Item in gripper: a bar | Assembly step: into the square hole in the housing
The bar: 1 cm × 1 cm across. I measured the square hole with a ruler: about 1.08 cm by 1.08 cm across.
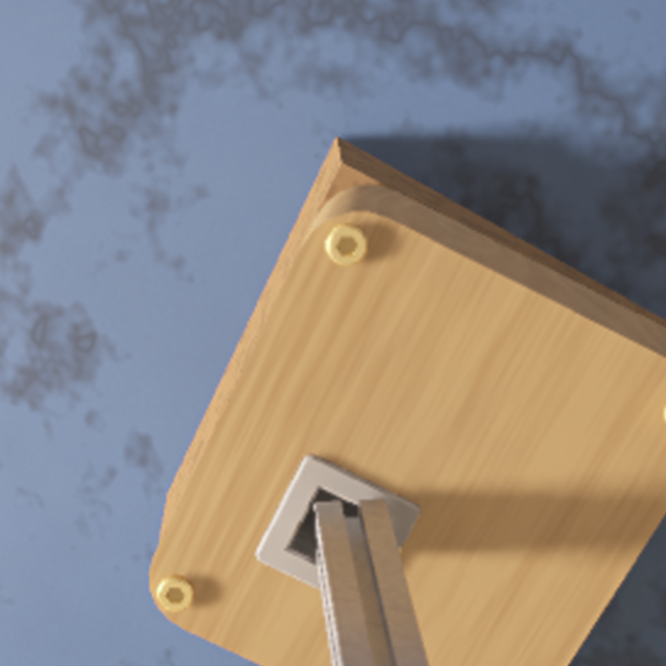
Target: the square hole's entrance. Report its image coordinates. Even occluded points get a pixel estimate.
(337, 534)

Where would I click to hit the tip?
(350, 531)

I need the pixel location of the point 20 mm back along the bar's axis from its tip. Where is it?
(364, 598)

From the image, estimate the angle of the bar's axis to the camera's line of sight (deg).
27°

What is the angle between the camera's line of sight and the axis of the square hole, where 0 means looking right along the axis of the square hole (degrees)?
24°

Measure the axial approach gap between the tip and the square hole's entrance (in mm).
2 mm

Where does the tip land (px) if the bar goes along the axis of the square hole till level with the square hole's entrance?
(351, 526)

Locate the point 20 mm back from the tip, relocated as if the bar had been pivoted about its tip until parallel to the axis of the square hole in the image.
(340, 590)

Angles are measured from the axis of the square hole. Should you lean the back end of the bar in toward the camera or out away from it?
toward

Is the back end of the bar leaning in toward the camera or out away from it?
away

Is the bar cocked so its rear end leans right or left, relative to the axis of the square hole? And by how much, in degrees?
Right, 10°

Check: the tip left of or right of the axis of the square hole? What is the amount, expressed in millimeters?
Right, 2 mm

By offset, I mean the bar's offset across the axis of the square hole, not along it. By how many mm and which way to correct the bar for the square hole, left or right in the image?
2 mm left

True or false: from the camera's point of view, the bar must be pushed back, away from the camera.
True

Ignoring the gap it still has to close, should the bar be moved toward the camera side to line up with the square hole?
No

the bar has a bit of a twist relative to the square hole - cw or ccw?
ccw

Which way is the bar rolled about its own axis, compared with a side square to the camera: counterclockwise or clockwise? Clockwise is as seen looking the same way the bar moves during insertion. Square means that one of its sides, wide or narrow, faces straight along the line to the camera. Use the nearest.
Clockwise
